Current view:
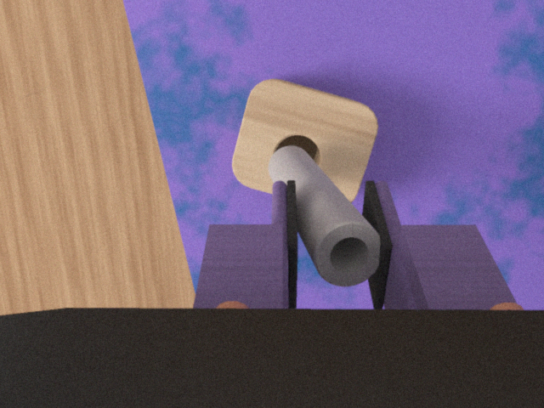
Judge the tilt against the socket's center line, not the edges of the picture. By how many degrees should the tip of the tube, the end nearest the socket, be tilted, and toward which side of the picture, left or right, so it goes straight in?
10° to the right

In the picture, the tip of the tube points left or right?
left

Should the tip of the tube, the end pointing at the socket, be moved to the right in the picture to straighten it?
Yes

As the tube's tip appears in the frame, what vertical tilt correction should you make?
Tip tilted down

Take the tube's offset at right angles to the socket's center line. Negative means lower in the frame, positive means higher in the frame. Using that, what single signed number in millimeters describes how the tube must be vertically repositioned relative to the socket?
+1 mm

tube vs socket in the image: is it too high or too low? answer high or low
low

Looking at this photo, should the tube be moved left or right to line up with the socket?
It should be moved right.
